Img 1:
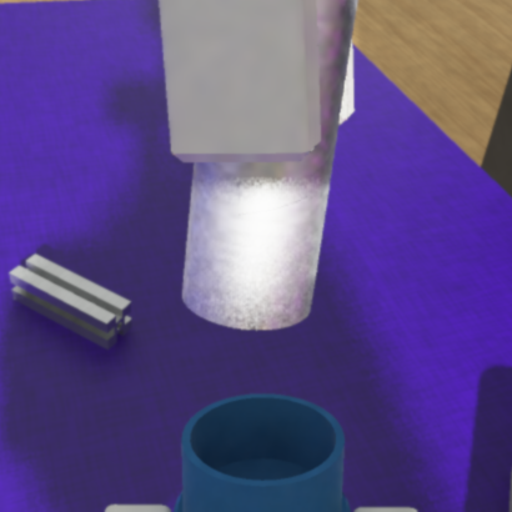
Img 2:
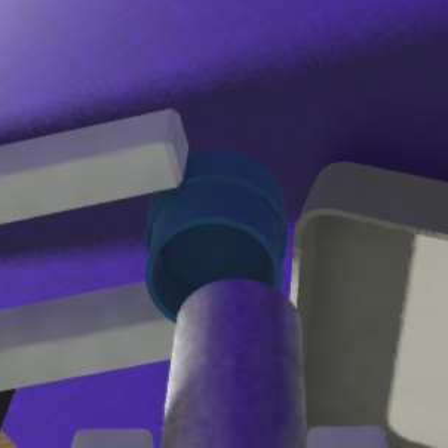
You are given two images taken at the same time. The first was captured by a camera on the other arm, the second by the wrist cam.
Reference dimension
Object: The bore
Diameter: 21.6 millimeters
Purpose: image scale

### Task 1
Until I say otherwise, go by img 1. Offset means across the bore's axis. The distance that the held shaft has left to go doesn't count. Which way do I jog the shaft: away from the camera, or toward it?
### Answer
toward
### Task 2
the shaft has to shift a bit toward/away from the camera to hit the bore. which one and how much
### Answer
toward, 5.4 mm
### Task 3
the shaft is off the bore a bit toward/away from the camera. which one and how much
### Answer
away, 5.4 mm
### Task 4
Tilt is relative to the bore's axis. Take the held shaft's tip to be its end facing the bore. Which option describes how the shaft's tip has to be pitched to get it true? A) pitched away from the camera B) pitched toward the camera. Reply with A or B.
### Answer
B
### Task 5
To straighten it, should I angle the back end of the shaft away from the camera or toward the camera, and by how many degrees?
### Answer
Away from the camera, 3 degrees
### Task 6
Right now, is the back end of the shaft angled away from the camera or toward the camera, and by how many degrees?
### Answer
Toward the camera, 3 degrees
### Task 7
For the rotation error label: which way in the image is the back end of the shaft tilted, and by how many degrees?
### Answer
Right, 6°
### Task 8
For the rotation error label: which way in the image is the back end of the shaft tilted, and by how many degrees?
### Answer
Right, 6°
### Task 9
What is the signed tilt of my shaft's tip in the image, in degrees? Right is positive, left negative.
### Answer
-6°
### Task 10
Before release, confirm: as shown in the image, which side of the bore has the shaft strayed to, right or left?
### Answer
Left
